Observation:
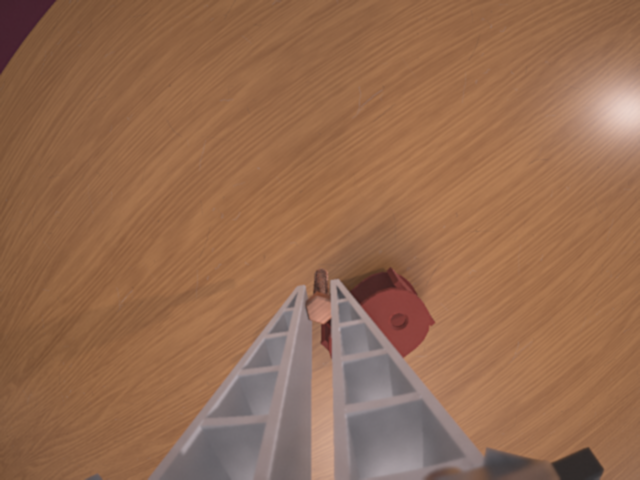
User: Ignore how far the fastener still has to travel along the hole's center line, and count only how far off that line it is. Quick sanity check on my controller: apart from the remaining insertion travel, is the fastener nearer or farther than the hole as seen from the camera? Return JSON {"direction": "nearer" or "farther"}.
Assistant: {"direction": "nearer"}
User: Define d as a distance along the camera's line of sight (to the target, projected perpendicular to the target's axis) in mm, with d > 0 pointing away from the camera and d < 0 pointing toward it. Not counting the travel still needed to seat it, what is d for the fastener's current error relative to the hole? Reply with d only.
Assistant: -33
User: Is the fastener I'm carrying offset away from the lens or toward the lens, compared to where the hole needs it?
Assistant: It's offset toward the lens.
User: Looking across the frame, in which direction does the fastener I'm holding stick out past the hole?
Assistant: To the left.
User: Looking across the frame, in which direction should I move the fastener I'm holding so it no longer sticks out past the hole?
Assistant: To the right.
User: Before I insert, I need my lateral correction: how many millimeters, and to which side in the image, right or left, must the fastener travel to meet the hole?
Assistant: 29 mm, right
